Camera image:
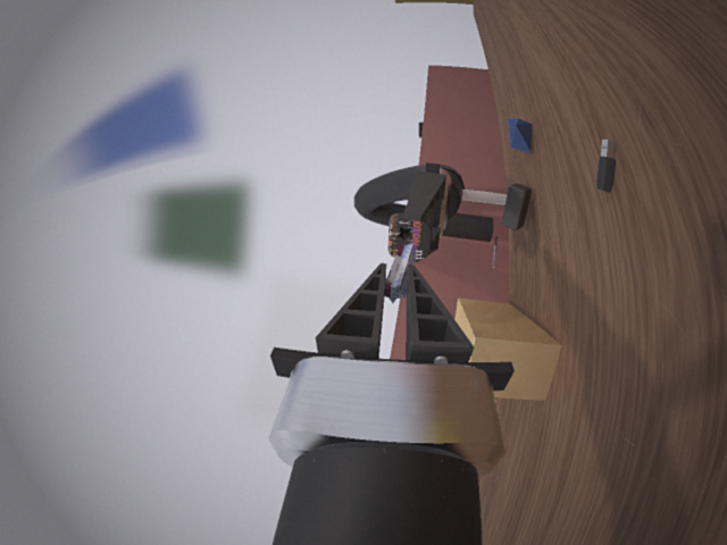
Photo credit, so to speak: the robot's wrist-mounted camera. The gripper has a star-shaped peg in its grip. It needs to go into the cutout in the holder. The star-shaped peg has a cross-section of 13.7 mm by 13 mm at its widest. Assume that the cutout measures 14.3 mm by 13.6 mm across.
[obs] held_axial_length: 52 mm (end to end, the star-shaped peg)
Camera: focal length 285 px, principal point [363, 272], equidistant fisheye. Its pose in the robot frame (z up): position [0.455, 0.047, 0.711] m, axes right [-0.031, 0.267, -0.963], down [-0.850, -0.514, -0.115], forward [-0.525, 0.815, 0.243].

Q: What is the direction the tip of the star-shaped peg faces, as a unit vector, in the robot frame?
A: [0.00, 1.00, -0.01]

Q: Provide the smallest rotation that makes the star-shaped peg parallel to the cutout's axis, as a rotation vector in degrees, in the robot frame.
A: [9, 0, 0]

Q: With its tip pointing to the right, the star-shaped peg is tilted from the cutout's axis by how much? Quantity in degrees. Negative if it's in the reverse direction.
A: 9

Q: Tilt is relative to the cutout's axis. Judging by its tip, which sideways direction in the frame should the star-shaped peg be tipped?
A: Left

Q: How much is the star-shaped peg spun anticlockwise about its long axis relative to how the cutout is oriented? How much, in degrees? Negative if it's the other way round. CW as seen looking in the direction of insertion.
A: 5

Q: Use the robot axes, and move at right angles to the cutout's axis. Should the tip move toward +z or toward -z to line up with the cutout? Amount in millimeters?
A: 0.8 mm +z

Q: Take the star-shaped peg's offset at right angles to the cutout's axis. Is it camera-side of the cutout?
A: No.

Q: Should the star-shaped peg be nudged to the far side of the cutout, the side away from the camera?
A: No
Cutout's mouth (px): [405, 234]
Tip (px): [406, 250]
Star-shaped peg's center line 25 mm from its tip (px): [400, 268]
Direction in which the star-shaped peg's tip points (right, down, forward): [0.28, -0.51, 0.81]
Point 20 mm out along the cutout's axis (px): [405, 245]
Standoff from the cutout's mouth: 23.9 mm
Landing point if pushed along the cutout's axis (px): [406, 236]
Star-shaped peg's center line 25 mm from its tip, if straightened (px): [407, 269]
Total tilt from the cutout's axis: 9°
